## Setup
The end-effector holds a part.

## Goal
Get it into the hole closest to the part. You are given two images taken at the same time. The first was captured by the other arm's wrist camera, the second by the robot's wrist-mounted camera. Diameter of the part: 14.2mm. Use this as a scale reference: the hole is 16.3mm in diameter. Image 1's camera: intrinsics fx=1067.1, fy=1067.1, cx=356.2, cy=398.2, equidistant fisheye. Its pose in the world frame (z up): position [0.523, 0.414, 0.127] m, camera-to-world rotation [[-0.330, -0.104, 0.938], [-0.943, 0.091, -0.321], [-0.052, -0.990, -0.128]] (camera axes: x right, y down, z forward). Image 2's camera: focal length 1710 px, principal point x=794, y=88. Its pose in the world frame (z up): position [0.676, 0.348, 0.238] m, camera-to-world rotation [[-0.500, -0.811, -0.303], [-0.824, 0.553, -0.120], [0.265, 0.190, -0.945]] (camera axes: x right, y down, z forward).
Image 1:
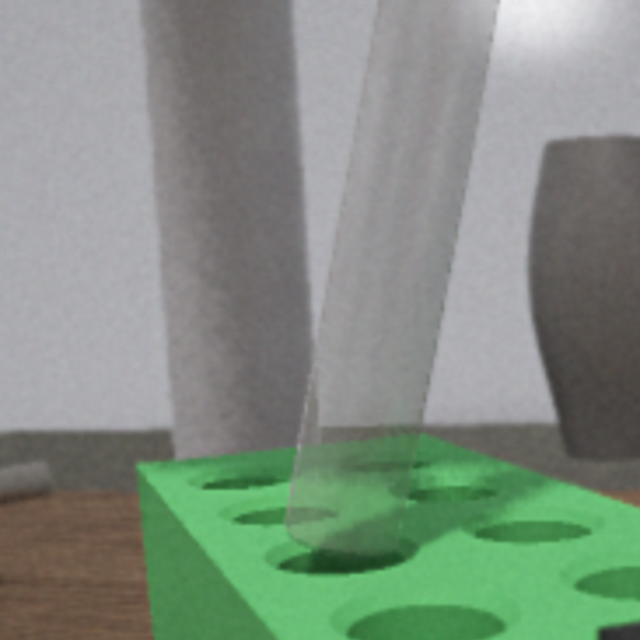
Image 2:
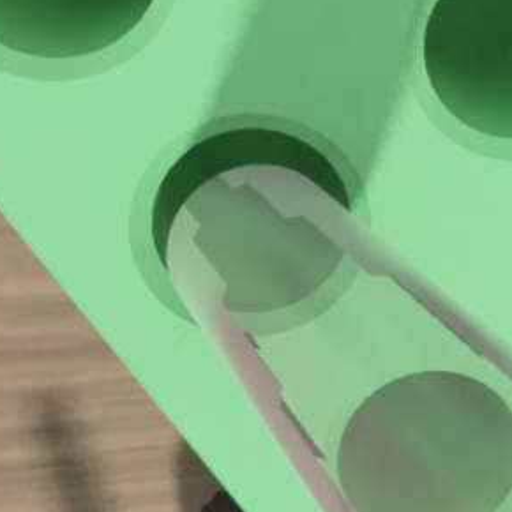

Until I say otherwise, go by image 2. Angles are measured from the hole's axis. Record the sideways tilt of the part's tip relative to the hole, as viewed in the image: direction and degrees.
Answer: Left, 13°
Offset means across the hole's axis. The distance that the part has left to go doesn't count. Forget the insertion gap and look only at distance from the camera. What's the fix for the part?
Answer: Move it toward the camera.
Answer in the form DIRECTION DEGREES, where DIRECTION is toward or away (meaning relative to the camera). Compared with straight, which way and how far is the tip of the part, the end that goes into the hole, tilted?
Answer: away 4
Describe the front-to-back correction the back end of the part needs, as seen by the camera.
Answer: Leaning away from the camera
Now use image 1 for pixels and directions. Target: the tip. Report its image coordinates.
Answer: x=339, y=542
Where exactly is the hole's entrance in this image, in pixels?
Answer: x=341, y=552
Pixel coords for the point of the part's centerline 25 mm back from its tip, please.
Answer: x=376, y=342
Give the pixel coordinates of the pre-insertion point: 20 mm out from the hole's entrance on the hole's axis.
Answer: x=332, y=393
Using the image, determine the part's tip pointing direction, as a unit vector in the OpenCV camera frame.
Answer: [-0.18, 0.97, 0.14]
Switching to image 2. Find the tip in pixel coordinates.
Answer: x=254, y=245
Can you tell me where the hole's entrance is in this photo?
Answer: x=252, y=226
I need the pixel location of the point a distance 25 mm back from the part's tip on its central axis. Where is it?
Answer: x=325, y=324
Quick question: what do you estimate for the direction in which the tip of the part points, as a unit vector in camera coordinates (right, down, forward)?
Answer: [-0.48, -0.14, 0.87]
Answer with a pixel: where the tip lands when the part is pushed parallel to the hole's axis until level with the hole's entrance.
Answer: x=254, y=240
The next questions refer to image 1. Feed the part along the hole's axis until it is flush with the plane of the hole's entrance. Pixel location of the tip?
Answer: x=340, y=555
